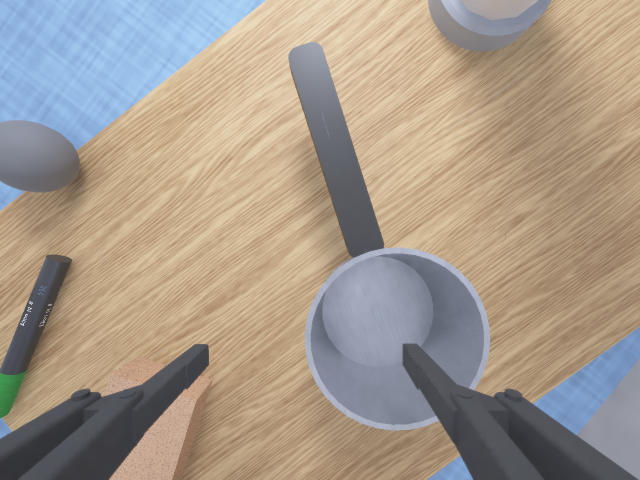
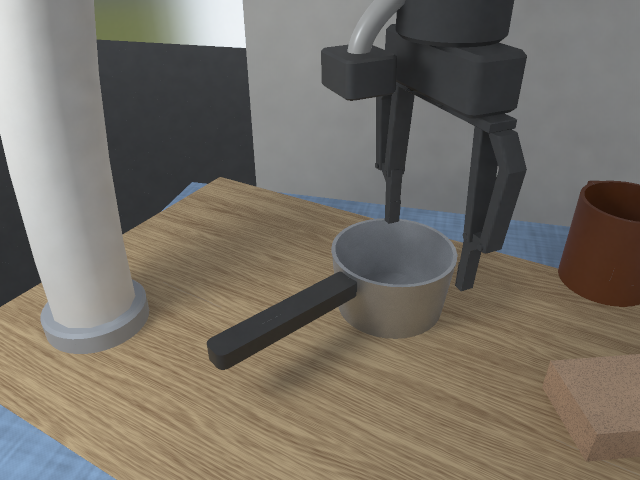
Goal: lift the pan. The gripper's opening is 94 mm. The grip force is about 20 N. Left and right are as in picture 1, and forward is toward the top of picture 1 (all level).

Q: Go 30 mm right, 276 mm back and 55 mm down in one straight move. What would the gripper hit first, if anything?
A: The mug
